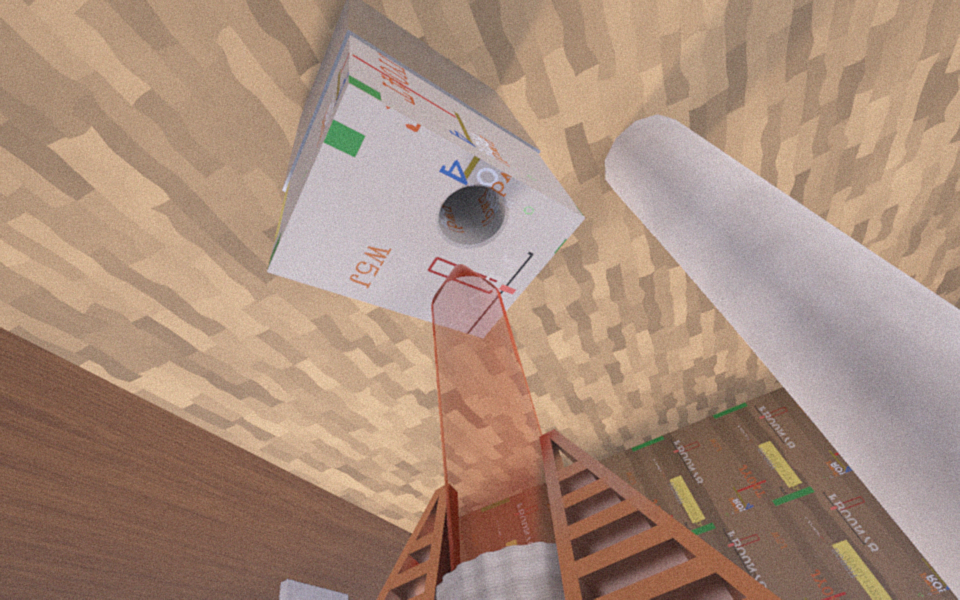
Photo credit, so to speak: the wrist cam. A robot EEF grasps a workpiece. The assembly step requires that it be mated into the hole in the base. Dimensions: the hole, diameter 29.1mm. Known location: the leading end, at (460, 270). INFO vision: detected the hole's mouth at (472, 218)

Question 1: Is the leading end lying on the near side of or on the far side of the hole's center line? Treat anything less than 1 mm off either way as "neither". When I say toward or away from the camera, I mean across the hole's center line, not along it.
far side
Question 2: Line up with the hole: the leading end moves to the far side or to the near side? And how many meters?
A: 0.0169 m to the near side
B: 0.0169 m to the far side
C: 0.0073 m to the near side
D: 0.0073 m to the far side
A
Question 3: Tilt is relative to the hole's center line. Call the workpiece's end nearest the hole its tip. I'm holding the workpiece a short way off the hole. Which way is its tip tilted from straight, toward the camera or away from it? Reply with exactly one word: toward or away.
away
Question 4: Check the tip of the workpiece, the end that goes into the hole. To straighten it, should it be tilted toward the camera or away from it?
Toward the camera
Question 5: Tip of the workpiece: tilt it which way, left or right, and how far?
3° to the left
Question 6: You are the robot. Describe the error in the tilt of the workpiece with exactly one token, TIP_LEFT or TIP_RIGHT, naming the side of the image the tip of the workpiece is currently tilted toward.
TIP_RIGHT
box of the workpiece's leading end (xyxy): [452, 264, 468, 277]
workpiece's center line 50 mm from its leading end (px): (475, 350)
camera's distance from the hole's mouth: 18.7 cm
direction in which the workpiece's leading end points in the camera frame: [-0.14, -0.60, 0.79]
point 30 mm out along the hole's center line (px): (488, 260)
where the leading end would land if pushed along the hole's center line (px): (456, 257)
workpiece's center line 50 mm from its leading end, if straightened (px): (485, 358)
